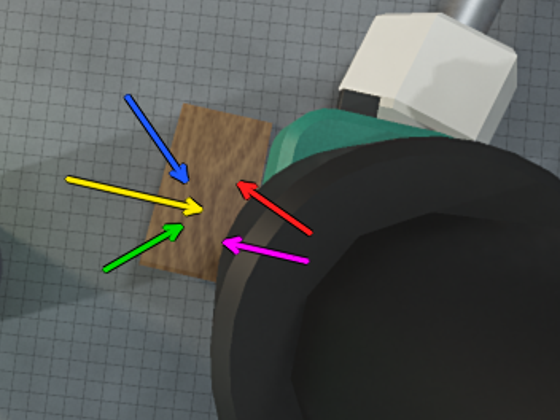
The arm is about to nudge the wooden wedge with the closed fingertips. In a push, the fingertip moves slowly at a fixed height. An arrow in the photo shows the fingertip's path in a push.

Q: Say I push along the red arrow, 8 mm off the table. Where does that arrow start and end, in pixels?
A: From (309, 232) to (240, 184)

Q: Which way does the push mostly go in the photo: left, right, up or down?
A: left

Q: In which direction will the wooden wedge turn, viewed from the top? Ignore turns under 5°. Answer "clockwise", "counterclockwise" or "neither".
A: counterclockwise
